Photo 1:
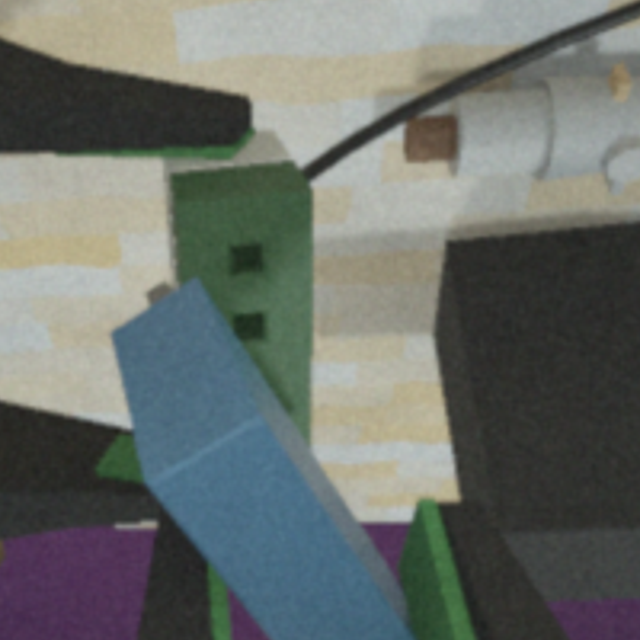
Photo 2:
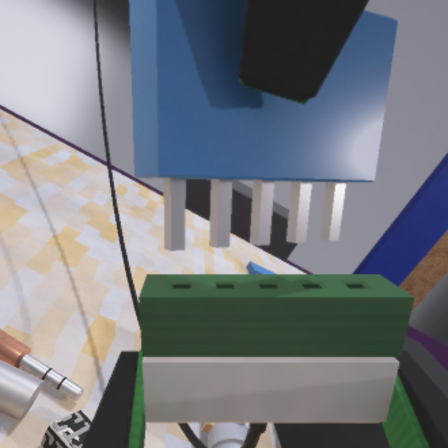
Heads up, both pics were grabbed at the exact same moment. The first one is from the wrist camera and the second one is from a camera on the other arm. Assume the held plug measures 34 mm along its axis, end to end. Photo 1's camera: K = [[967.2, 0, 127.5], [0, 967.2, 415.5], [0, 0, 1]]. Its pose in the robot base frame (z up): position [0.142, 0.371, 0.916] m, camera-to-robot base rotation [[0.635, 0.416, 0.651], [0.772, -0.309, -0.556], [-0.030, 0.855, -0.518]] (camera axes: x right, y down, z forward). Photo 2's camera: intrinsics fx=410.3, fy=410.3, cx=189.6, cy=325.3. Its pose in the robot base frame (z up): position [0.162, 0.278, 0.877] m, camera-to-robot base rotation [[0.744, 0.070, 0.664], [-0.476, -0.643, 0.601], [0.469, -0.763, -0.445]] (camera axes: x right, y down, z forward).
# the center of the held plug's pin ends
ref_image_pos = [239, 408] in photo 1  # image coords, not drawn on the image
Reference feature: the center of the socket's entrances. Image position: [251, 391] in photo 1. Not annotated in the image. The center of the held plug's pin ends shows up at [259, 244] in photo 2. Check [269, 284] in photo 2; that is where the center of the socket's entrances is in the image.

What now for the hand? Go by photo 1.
Swing the held plug's rear end 4.4° to the left, pivoting on its leading end. Roll it 27.5° clockwise, as seen from its rear end. Move the held plug 1.7 mm to the right and 3.1 mm away from the viewer. Then slide it straight in.

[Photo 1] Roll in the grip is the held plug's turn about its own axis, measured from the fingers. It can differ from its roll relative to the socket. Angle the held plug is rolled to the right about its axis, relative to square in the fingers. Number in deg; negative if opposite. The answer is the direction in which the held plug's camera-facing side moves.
-31.9
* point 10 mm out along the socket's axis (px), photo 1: [265, 437]
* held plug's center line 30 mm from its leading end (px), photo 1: [320, 594]
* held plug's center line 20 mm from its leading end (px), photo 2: [268, 113]
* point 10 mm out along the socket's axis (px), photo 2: [273, 229]
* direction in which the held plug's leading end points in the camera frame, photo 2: [-0.01, 0.95, 0.32]
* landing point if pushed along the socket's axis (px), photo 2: [256, 288]
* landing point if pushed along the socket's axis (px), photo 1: [230, 373]

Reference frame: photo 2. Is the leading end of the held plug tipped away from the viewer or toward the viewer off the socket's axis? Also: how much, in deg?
toward, 4.7°

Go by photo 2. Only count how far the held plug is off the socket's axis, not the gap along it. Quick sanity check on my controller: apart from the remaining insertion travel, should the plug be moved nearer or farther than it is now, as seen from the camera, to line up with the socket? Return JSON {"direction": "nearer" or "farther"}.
{"direction": "farther"}
